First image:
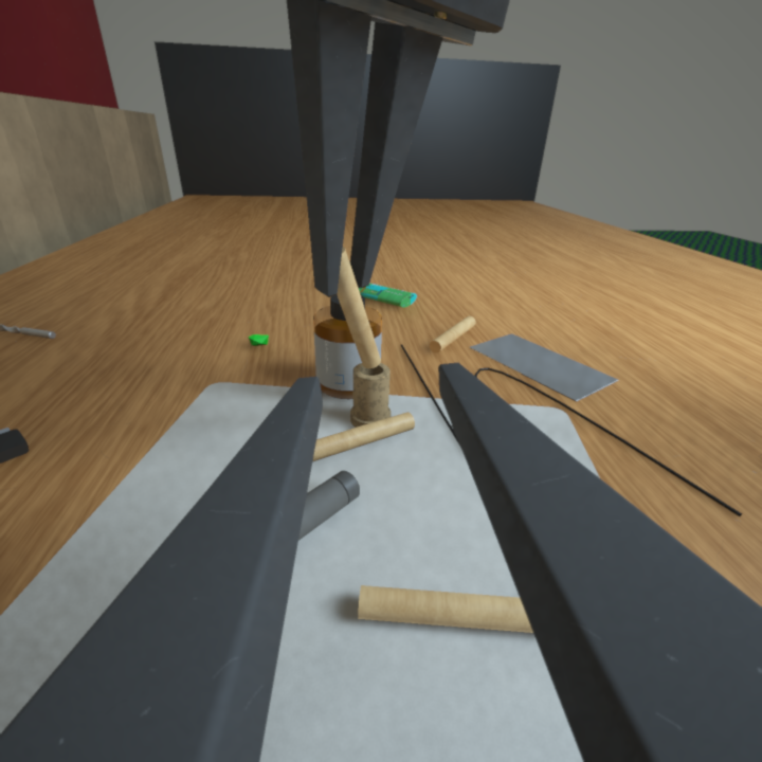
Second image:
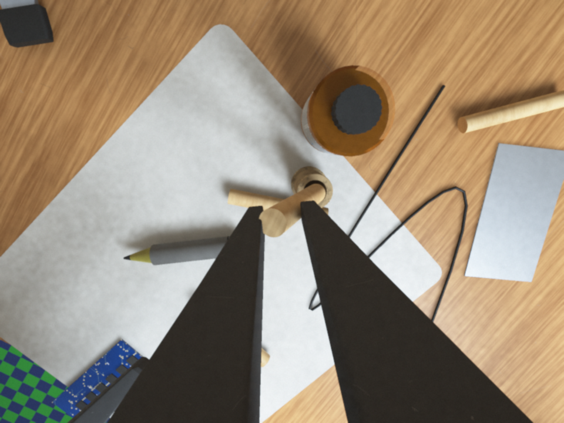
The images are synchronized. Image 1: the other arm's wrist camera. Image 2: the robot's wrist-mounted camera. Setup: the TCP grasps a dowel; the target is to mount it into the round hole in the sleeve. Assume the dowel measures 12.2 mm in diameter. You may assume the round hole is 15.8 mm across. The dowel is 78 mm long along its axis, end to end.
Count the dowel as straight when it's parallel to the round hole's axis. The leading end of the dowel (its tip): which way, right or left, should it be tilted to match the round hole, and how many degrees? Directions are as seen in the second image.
Left, 21°

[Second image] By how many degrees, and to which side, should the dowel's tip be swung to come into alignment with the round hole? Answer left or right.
21 degrees, left
